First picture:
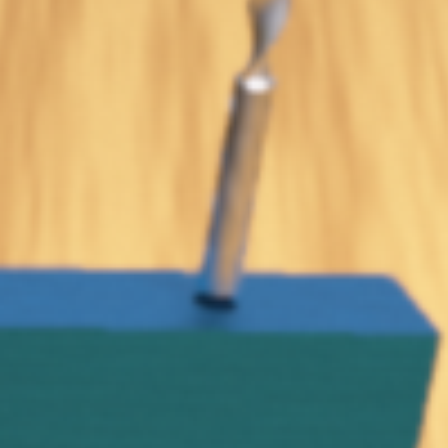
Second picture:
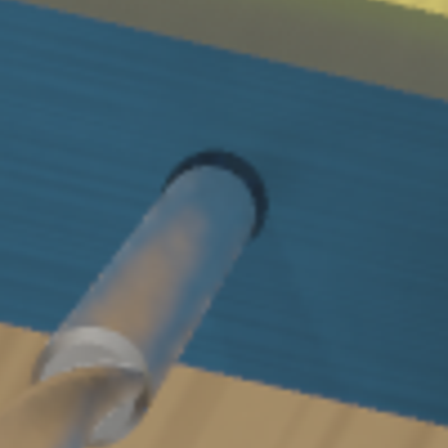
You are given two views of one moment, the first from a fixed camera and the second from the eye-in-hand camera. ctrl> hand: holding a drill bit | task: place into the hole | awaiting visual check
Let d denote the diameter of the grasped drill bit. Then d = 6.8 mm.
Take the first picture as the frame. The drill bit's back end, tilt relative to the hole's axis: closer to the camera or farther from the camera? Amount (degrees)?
0 deg
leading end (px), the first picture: (217, 290)
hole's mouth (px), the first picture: (215, 300)
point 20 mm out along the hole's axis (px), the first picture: (236, 186)
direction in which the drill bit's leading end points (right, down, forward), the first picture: [-0.13, 0.89, 0.44]
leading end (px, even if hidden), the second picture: (209, 211)
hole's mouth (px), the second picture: (214, 204)
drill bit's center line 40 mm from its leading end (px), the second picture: (73, 412)
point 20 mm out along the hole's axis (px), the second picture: (157, 287)
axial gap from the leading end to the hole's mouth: 1.8 mm
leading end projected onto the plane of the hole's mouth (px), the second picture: (213, 204)
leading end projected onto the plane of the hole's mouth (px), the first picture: (215, 300)

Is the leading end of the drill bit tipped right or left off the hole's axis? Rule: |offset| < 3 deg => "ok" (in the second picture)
ok

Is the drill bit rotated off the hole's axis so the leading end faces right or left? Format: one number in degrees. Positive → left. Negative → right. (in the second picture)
0
